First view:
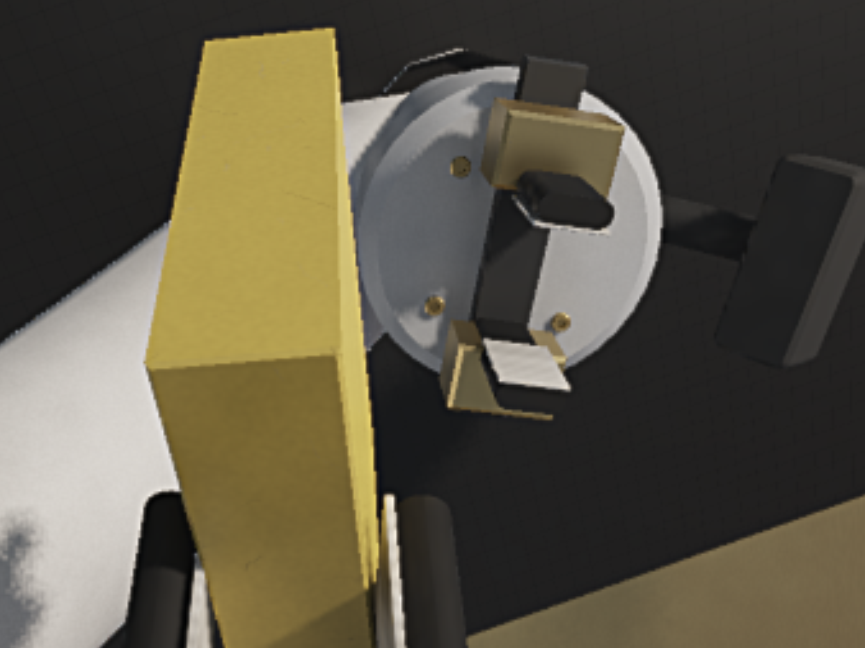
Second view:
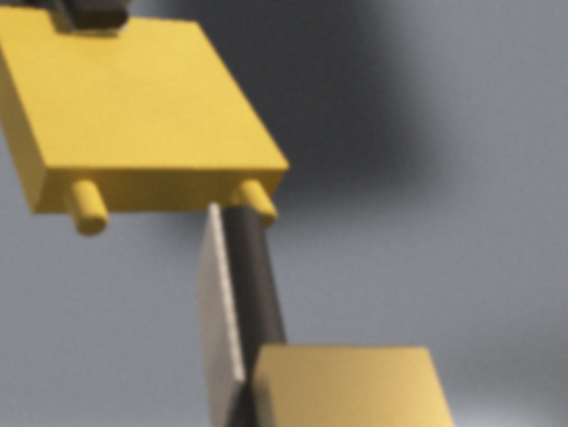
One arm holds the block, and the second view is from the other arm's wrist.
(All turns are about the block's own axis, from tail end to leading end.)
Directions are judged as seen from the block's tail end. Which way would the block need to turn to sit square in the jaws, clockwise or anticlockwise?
clockwise
